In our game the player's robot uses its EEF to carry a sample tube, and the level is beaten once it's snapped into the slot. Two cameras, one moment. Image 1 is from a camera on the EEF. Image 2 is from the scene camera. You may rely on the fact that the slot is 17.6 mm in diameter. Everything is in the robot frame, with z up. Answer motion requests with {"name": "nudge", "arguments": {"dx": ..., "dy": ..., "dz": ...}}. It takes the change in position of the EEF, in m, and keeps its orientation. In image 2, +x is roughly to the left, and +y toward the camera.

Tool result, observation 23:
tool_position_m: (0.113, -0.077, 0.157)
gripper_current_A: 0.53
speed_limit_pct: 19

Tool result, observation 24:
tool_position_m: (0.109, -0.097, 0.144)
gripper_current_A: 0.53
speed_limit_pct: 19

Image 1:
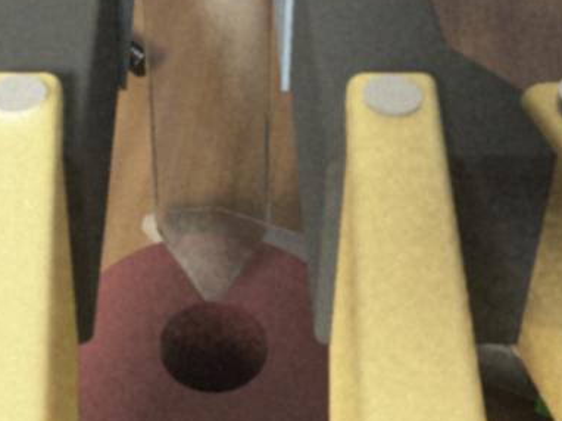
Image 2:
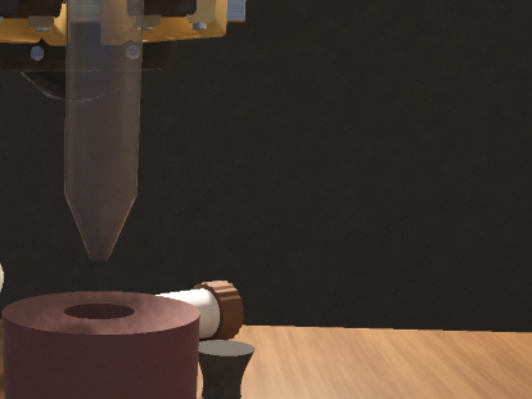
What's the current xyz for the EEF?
(0.109, -0.097, 0.144)

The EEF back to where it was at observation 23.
{"name": "nudge", "arguments": {"dx": 0.004, "dy": 0.020, "dz": 0.013}}

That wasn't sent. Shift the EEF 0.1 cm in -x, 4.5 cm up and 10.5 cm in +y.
{"name": "nudge", "arguments": {"dx": -0.001, "dy": 0.105, "dz": 0.045}}

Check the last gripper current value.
0.53 A
